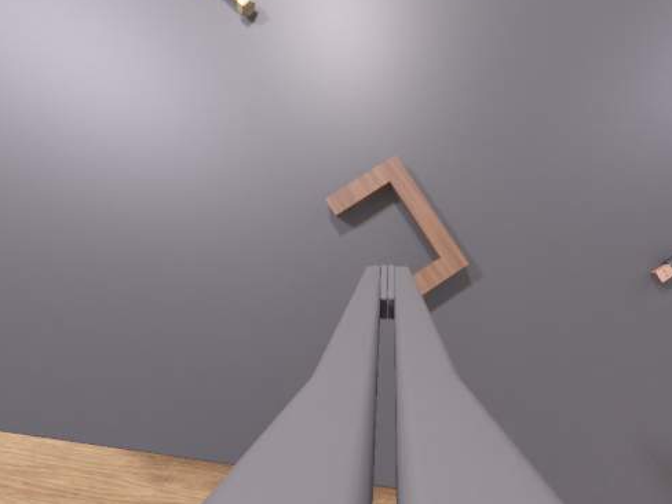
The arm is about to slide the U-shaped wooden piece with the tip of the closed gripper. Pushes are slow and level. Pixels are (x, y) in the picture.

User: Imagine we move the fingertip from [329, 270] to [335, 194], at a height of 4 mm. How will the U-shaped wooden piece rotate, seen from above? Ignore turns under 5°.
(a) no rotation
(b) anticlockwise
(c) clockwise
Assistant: c
